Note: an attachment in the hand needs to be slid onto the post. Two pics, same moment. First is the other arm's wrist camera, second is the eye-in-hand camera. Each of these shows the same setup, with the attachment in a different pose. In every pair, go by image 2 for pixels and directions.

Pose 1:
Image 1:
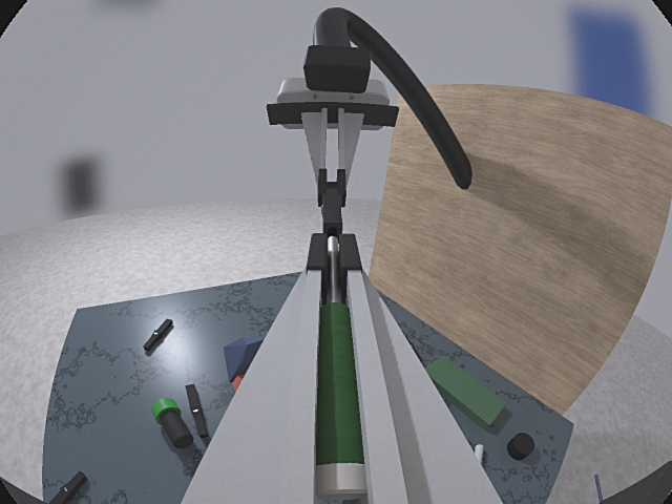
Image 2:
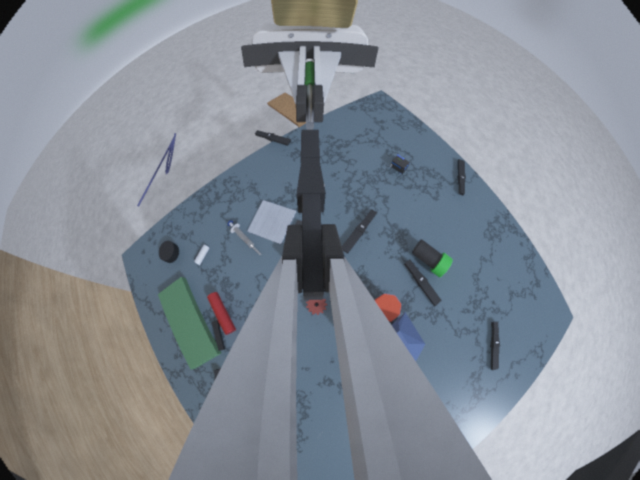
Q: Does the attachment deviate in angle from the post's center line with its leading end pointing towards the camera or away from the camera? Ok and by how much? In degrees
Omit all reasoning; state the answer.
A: 0 degrees
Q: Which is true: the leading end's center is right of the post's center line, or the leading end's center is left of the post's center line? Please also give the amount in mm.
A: 0.0 mm
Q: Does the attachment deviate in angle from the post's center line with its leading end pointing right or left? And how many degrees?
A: 0 degrees
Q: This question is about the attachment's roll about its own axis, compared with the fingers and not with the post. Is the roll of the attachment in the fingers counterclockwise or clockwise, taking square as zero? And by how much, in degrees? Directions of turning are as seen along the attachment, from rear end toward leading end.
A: 0 degrees
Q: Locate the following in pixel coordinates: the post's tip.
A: (309,125)
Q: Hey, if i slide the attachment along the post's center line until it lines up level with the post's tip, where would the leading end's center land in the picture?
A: (309,125)

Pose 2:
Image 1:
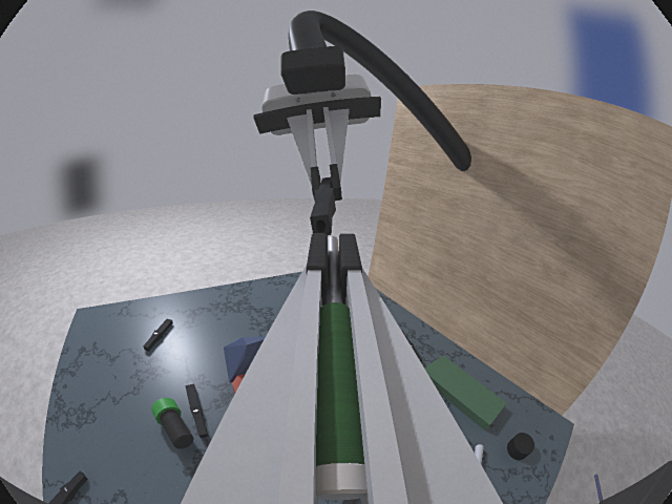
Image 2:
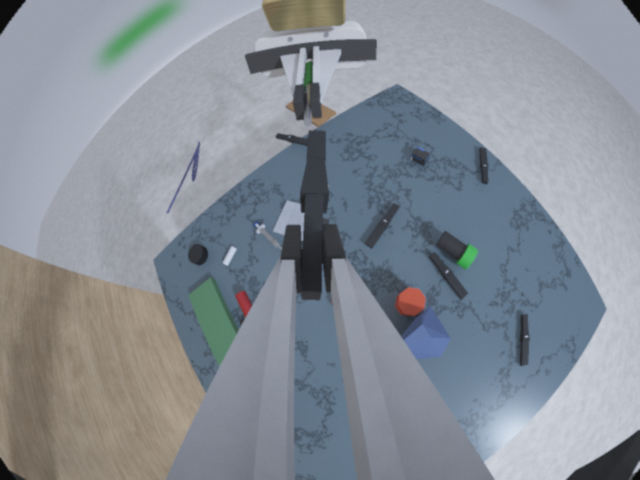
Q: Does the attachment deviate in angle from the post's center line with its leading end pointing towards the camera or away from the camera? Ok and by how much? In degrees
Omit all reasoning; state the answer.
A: away, 1 degree
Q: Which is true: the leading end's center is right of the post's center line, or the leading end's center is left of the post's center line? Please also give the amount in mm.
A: right, 5.6 mm
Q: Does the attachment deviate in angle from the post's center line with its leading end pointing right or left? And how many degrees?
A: right, 2 degrees
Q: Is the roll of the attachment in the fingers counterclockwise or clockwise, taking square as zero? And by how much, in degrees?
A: 0 degrees
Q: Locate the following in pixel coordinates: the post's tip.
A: (307,122)
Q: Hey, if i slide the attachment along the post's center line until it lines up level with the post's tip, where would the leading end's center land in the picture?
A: (316,120)

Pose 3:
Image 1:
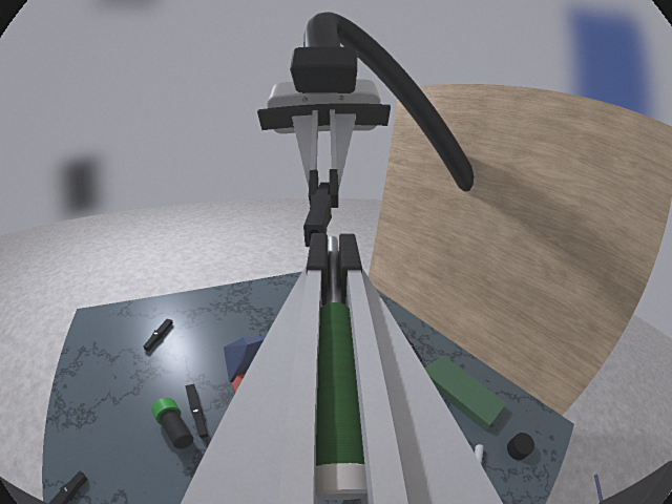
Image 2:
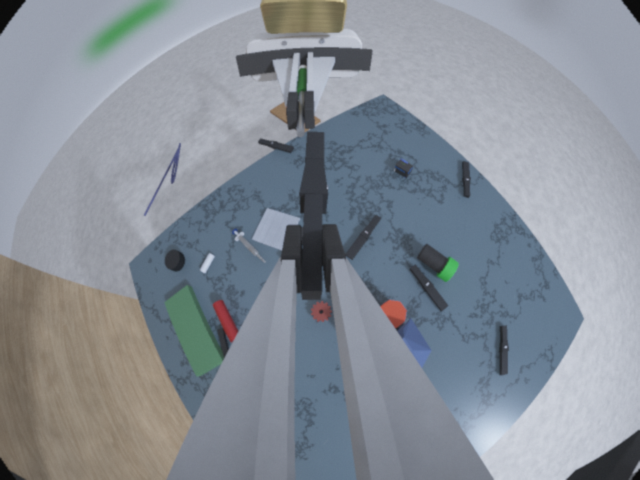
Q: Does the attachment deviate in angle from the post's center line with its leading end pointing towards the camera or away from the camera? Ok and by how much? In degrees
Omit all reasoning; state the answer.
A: 0 degrees
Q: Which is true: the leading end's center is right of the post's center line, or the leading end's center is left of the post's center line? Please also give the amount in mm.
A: right, 8.4 mm
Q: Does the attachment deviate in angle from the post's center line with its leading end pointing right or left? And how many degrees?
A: right, 2 degrees
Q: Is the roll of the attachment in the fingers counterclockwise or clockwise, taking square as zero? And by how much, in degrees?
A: 0 degrees
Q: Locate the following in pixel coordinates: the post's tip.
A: (300,132)
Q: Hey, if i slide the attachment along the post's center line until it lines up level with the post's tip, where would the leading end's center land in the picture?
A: (315,132)

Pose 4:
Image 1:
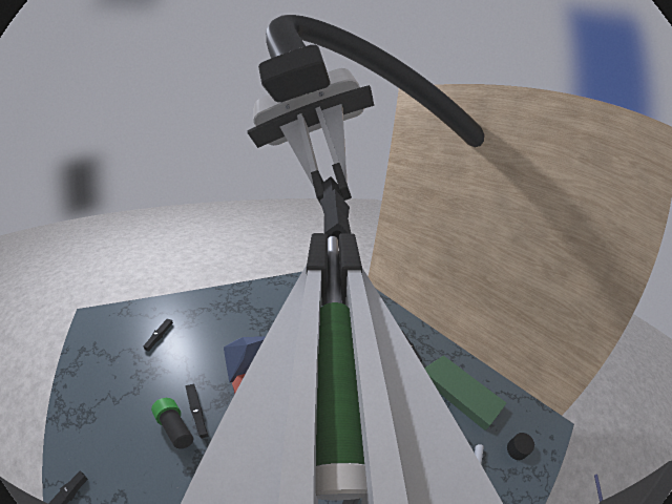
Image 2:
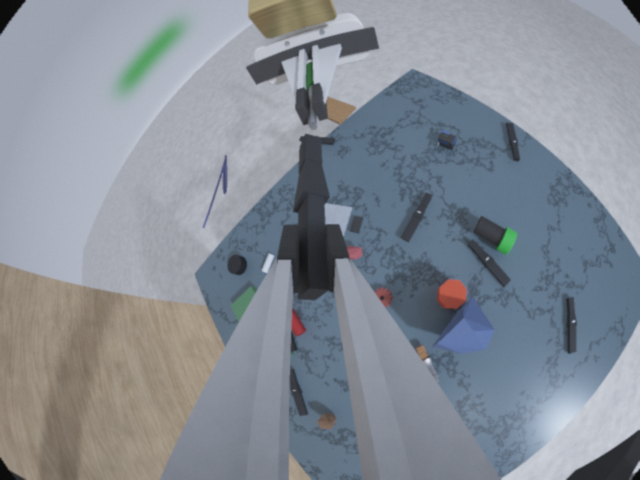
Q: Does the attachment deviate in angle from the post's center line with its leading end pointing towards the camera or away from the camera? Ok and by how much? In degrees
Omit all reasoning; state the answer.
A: away, 4 degrees
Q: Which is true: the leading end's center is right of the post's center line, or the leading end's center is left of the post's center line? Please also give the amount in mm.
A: left, 1.9 mm
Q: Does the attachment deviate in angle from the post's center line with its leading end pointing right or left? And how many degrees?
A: 0 degrees
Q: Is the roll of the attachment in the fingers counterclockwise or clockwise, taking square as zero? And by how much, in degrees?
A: clockwise, 19 degrees
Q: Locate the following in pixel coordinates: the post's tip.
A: (313,126)
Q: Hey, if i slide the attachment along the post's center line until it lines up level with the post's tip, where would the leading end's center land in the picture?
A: (309,129)

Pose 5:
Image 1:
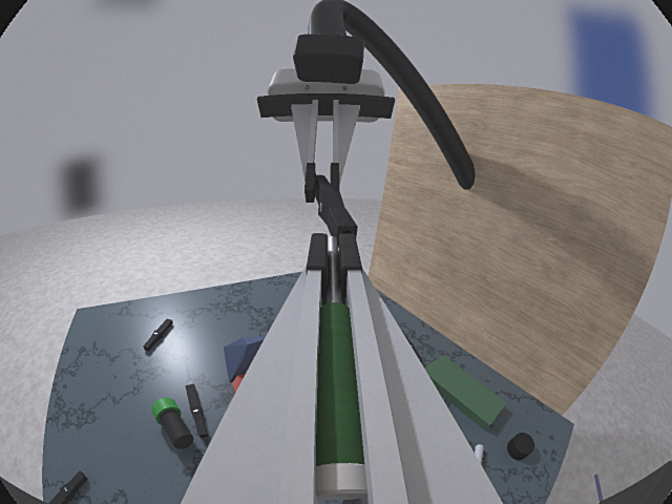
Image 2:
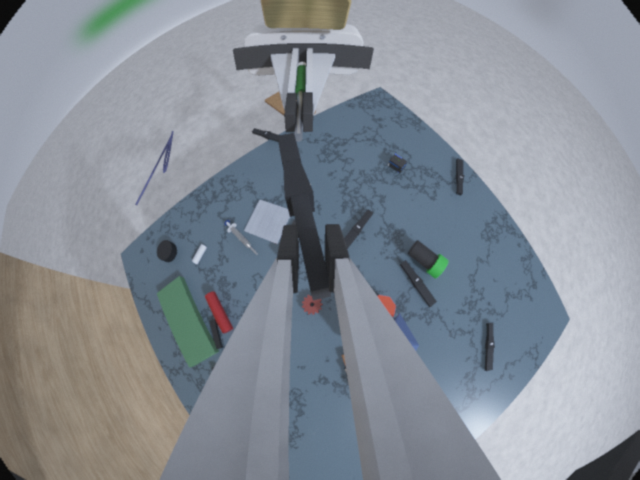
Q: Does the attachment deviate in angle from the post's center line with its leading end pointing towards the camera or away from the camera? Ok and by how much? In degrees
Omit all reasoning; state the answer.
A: away, 5 degrees
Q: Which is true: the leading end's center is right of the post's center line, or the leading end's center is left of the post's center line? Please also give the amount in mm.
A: left, 6.3 mm
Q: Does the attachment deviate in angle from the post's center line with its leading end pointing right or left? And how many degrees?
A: left, 10 degrees
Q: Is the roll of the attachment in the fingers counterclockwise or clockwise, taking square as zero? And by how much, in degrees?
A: counterclockwise, 4 degrees
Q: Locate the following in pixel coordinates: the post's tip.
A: (298,137)
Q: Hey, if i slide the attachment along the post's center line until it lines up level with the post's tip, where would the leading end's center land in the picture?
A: (287,136)
